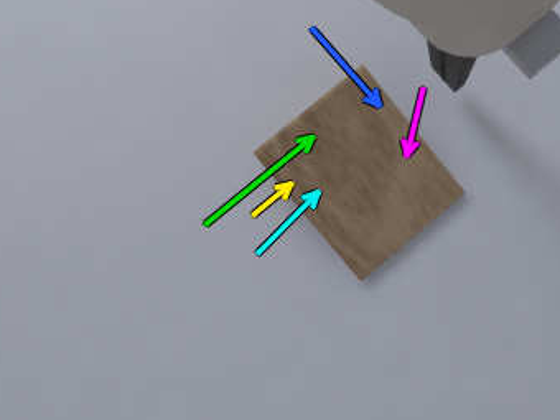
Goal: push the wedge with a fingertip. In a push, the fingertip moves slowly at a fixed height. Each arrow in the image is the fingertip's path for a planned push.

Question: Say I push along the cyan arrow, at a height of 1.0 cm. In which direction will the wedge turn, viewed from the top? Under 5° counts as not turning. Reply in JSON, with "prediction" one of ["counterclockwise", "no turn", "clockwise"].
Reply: {"prediction": "no turn"}
